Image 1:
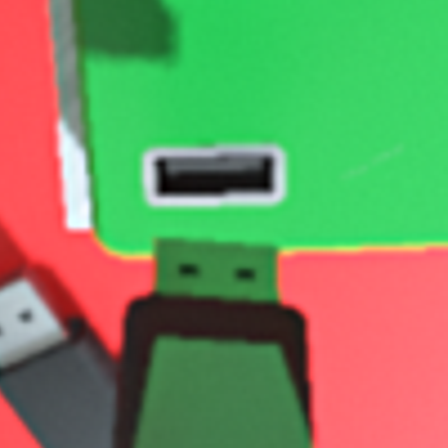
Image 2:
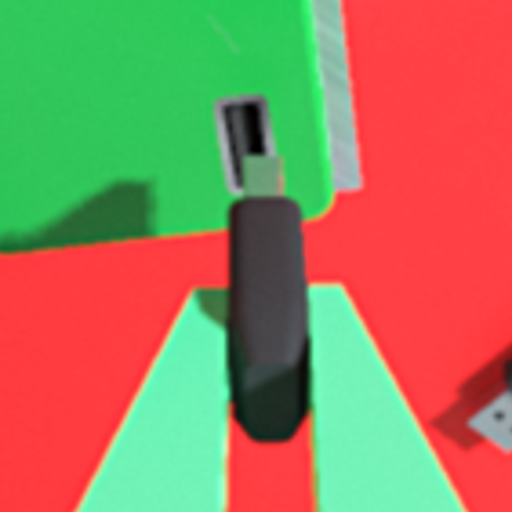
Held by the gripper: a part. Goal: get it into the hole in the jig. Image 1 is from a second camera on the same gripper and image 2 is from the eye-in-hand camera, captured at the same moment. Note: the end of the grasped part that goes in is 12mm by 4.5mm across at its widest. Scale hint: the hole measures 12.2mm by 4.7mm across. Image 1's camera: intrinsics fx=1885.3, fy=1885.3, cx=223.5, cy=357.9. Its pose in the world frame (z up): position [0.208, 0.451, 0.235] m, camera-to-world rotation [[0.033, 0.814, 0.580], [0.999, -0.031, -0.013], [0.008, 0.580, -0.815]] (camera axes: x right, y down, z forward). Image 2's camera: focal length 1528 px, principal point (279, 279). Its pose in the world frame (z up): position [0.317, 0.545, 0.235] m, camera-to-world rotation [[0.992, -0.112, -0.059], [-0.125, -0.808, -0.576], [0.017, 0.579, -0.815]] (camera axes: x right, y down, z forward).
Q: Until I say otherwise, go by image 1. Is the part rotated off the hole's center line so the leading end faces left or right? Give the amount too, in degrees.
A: right, 1°
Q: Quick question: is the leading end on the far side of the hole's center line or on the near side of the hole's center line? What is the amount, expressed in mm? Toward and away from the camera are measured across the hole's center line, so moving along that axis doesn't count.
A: far side, 1.8 mm
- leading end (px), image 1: (215, 259)
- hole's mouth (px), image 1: (214, 175)
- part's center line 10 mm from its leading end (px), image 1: (214, 319)
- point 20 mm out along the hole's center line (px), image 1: (215, 284)
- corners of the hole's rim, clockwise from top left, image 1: (152, 157), (274, 153), (275, 194), (155, 198)
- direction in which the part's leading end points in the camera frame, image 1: [0.00, -0.59, 0.81]
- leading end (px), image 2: (262, 198)
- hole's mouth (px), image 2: (247, 145)
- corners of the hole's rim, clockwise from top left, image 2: (221, 105), (259, 100), (272, 184), (235, 188)
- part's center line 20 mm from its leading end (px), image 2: (266, 299)
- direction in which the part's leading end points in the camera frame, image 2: [-0.03, -0.59, 0.81]
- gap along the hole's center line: 12.8 mm
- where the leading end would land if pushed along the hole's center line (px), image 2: (261, 143)
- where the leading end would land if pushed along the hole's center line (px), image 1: (214, 191)
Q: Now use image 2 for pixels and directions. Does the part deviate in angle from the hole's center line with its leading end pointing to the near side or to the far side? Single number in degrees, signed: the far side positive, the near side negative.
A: -1
